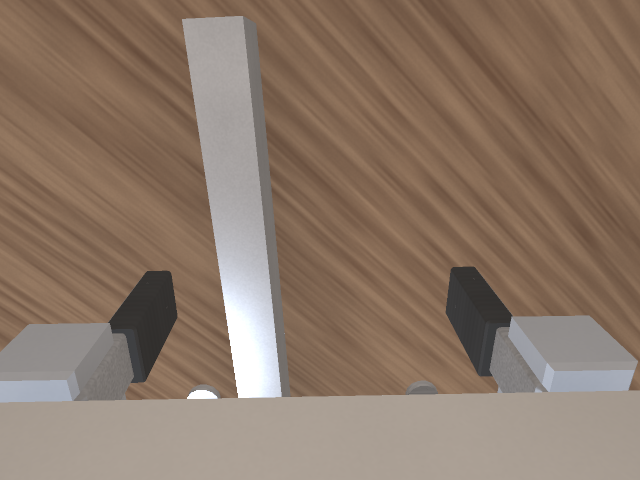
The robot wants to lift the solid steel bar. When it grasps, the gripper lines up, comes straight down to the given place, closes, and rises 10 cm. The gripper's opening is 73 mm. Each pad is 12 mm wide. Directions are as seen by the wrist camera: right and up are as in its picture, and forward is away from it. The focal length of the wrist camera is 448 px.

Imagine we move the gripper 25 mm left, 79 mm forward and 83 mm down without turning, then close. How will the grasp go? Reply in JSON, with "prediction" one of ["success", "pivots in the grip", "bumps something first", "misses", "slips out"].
{"prediction": "pivots in the grip"}
